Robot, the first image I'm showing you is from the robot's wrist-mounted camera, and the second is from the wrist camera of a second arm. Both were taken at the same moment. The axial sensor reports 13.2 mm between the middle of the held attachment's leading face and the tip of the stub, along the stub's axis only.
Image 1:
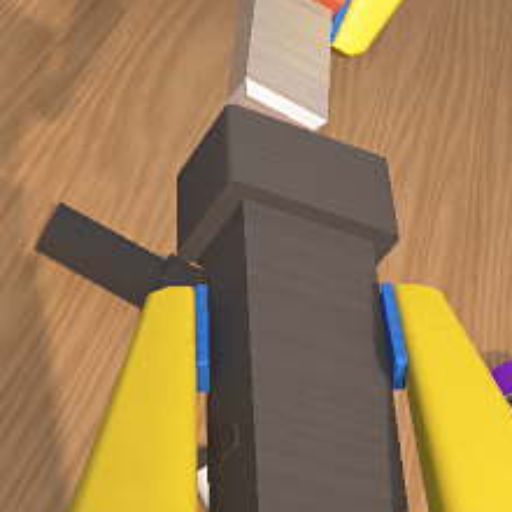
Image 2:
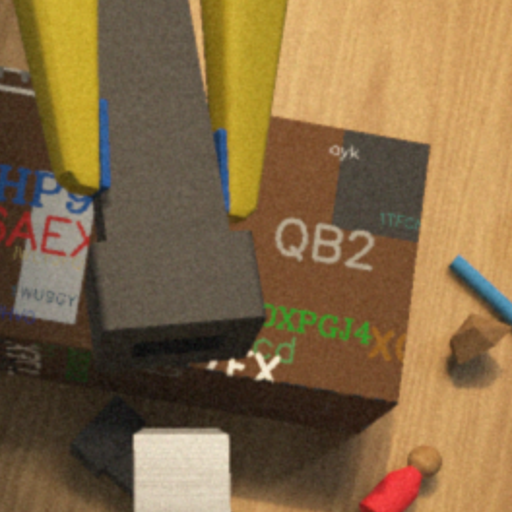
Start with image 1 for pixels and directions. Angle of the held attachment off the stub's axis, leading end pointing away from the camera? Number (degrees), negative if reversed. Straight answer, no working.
-3.5
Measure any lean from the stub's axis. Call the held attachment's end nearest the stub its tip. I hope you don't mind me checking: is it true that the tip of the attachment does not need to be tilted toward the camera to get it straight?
Yes
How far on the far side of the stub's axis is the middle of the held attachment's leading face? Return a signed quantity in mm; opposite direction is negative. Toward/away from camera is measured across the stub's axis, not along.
-2
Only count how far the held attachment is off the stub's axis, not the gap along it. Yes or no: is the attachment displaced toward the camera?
Yes
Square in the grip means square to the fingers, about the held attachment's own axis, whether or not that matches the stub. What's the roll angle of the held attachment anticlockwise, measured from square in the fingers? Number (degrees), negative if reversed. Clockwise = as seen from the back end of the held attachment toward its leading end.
-26.7
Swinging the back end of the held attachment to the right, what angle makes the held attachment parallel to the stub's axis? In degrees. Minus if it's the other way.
-6.3
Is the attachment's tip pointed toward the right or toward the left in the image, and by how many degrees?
Toward the left, 6.3°
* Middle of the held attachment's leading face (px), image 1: [281, 167]
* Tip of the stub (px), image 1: [276, 118]
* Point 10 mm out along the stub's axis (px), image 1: [272, 162]
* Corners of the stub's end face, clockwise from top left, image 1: [248, 94], [313, 129], [303, 141], [238, 107]
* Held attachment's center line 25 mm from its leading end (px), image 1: [292, 308]
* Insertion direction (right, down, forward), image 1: [0.11, -0.64, 0.76]
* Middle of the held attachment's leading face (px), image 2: [178, 346]
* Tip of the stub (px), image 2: [179, 431]
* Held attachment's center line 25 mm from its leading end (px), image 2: [156, 203]
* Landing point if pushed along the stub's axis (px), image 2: [179, 426]
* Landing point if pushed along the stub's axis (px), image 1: [286, 108]
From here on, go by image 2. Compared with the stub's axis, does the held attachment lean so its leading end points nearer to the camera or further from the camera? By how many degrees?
0.5 degrees further
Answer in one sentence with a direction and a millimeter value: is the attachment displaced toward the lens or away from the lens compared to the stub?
It is displaced 2 mm toward the lens.
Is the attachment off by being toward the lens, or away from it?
Toward the lens, 2 mm.
